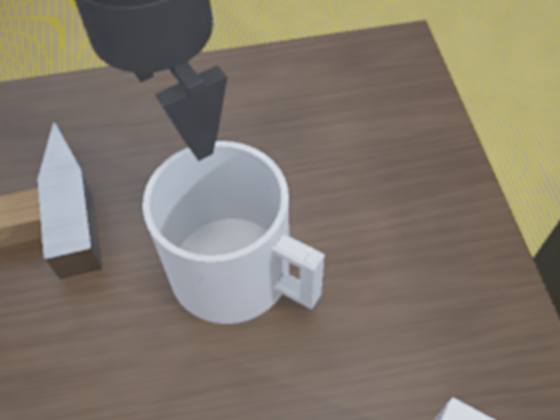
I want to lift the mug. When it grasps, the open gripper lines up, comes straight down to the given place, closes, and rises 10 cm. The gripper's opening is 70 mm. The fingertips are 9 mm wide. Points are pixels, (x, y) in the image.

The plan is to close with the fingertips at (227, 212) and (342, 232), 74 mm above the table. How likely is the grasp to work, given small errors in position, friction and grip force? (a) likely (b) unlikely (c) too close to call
a
